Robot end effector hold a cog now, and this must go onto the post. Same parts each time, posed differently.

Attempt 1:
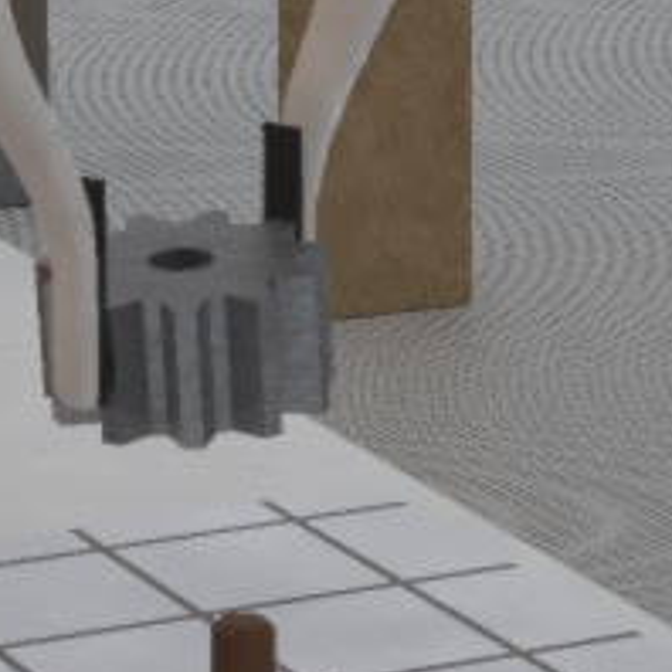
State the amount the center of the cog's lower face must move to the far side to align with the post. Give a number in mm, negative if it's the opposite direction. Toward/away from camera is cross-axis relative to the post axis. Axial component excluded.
-6.1
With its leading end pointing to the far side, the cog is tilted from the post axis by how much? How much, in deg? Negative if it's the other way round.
6
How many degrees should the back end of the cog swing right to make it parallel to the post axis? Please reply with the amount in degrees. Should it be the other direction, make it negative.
3

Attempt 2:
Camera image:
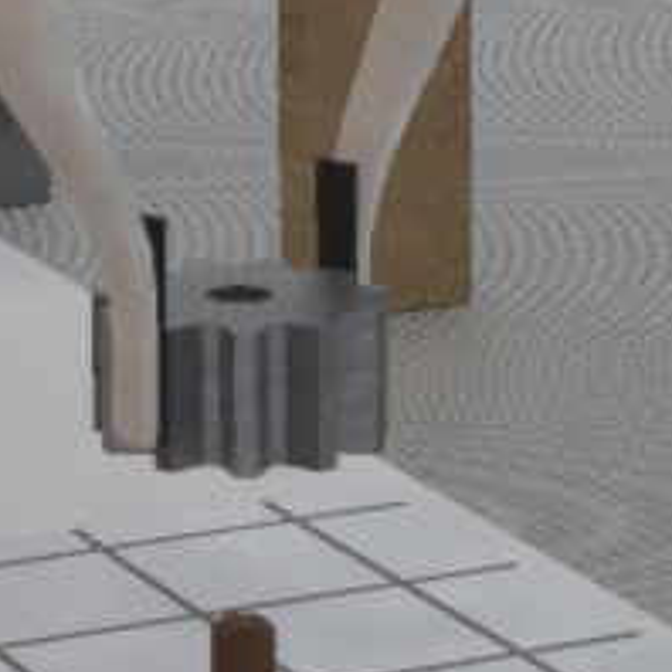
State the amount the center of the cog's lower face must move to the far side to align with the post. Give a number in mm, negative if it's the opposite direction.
0.0
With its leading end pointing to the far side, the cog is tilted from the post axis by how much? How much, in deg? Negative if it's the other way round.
0
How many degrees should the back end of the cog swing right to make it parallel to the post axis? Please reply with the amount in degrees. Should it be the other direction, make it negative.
0

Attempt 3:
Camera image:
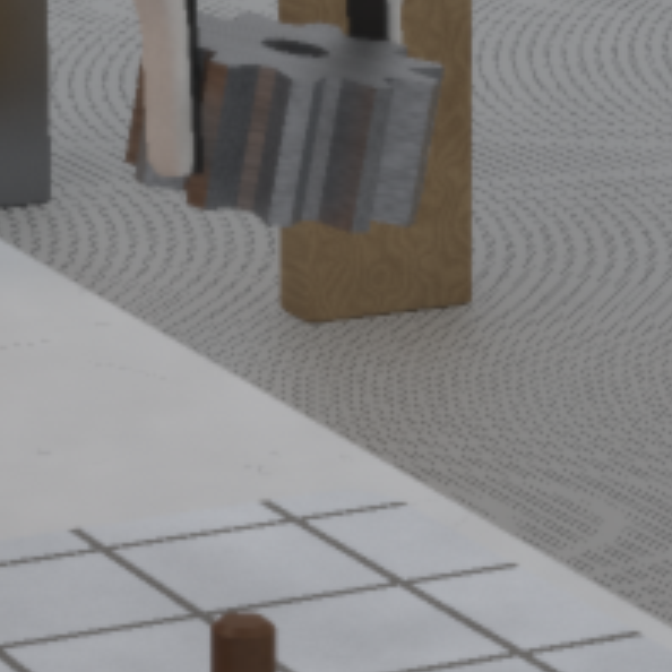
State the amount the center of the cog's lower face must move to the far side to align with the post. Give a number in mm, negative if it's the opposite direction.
-1.3
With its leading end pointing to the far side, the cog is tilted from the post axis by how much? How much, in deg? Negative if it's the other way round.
1
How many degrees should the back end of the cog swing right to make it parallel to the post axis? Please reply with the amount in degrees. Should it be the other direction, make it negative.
-10

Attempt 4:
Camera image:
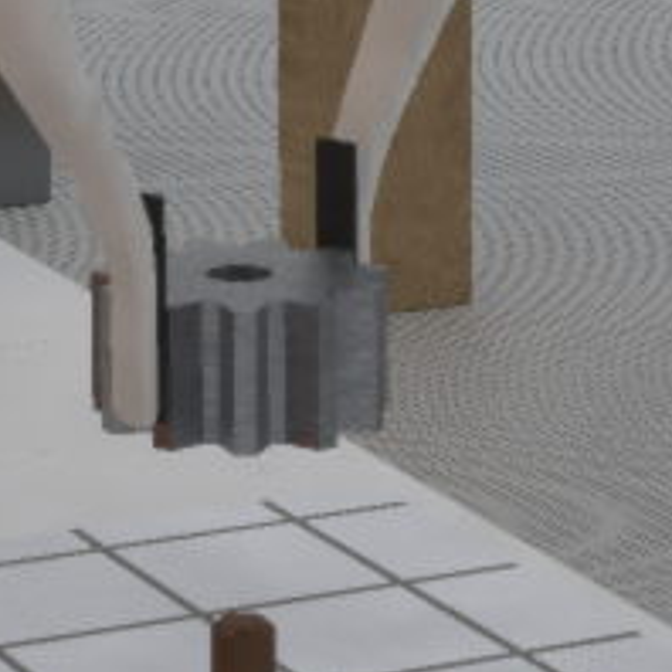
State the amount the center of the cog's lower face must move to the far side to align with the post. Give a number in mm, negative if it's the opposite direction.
0.0
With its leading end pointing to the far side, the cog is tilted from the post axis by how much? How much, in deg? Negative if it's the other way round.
0
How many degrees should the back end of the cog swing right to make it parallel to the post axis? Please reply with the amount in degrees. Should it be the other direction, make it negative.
0

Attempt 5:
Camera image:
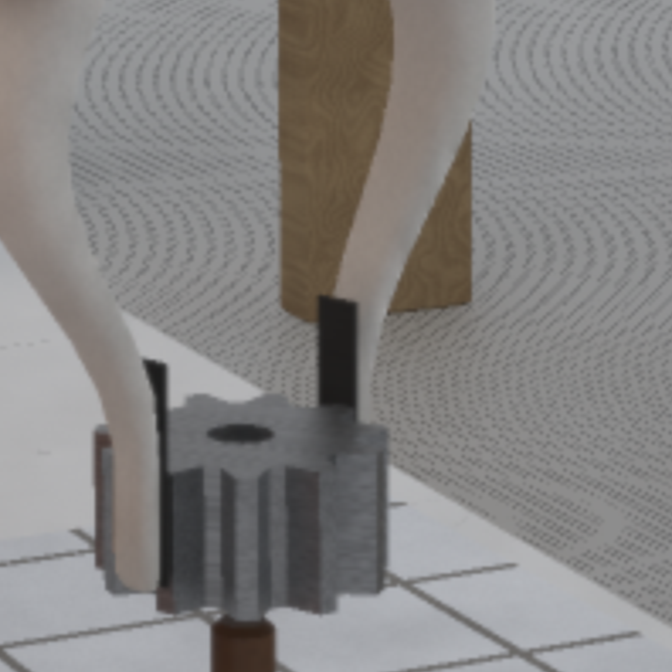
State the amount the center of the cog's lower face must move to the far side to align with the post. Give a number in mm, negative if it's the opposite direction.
-0.1
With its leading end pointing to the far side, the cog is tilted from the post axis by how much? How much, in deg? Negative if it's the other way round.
0
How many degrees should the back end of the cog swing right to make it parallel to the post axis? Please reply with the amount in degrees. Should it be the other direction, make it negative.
0

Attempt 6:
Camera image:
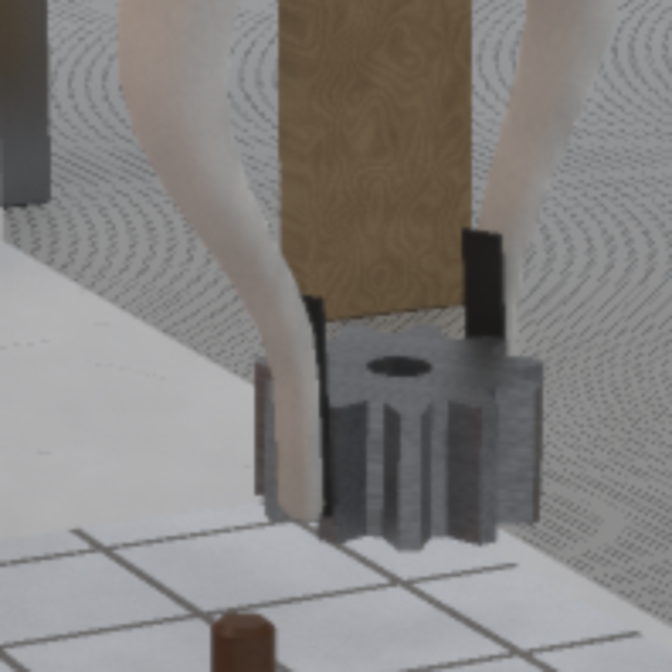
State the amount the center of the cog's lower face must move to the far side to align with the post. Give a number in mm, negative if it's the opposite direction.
-16.8
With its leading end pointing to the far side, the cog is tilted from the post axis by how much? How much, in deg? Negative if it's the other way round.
3
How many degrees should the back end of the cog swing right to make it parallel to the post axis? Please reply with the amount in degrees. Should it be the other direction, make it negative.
-1

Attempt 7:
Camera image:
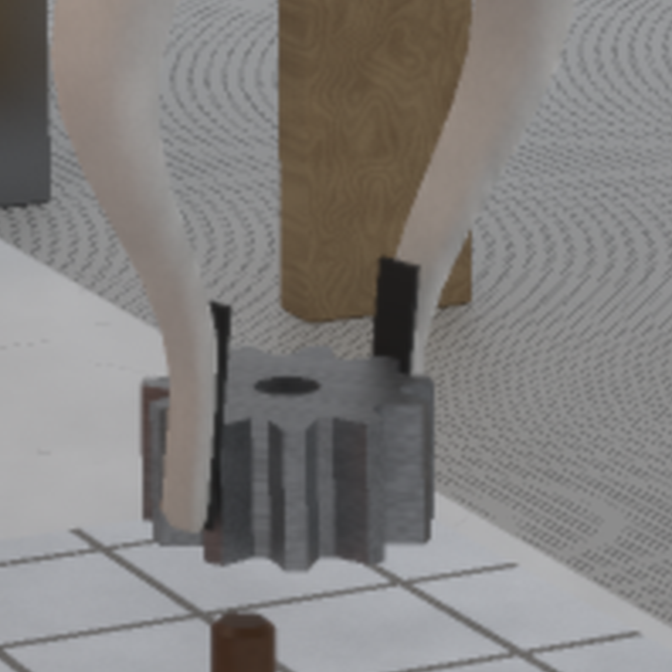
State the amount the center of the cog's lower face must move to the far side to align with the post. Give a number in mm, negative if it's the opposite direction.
-5.6
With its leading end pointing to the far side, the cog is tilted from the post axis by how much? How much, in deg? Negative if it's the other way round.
1
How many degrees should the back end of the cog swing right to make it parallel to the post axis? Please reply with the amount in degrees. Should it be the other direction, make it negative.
0

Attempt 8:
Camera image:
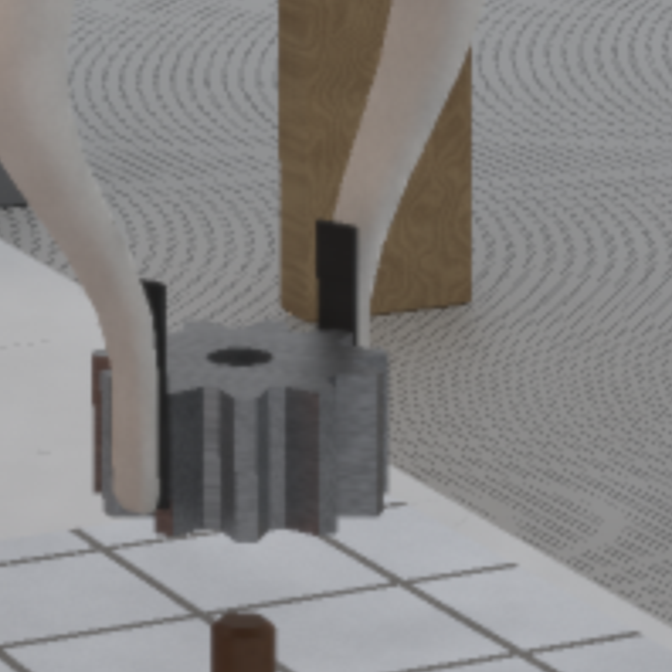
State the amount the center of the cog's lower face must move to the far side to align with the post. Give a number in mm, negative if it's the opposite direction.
0.0
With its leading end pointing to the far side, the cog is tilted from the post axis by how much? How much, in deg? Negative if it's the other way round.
0
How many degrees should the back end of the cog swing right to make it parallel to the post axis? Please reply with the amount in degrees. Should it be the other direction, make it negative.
0
